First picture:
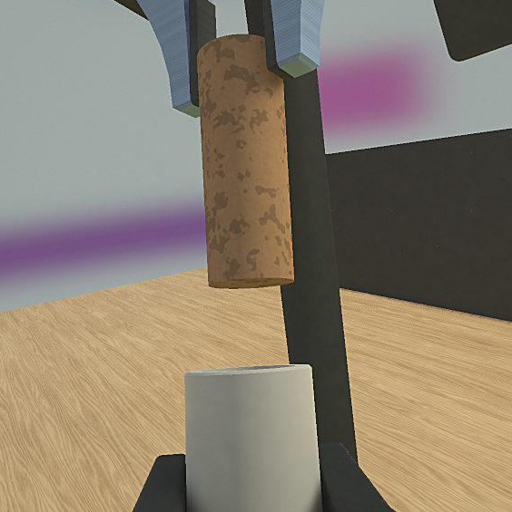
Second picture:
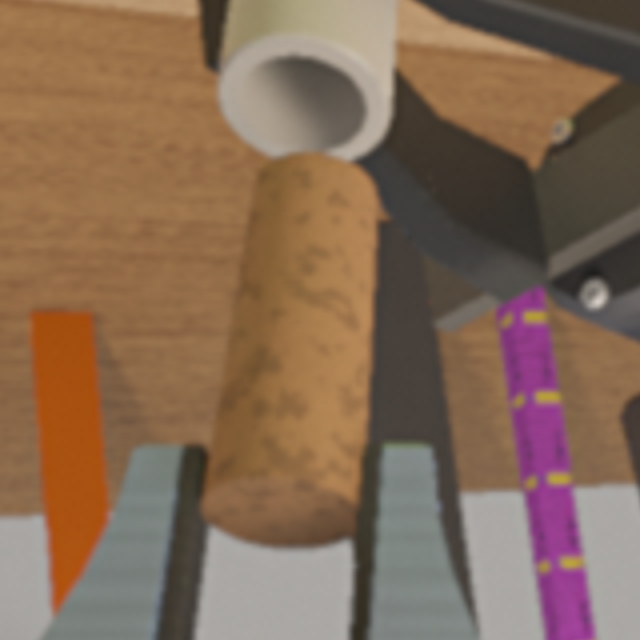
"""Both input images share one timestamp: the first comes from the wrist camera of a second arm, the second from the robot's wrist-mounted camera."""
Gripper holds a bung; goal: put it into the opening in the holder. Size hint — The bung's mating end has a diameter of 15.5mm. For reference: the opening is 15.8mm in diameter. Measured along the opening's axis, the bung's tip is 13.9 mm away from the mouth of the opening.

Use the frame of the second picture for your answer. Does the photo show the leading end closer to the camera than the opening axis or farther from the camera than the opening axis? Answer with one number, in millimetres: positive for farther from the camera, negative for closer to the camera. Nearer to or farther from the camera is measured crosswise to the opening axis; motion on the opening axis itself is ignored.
+0.4
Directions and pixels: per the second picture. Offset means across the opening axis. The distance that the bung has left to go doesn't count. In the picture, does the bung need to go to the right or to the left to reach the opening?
It needs to go to the left.
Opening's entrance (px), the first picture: (248, 368)
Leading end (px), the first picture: (251, 283)
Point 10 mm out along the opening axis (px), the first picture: (245, 307)
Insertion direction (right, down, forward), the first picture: [0.06, 0.96, -0.27]
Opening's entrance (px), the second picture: (304, 105)
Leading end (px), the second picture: (315, 195)
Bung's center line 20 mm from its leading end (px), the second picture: (301, 331)
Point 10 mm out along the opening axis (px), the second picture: (297, 165)
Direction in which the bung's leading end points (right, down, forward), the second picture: [0.00, -0.89, 0.46]
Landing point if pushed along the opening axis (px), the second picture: (324, 111)
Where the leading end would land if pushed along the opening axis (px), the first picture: (255, 368)
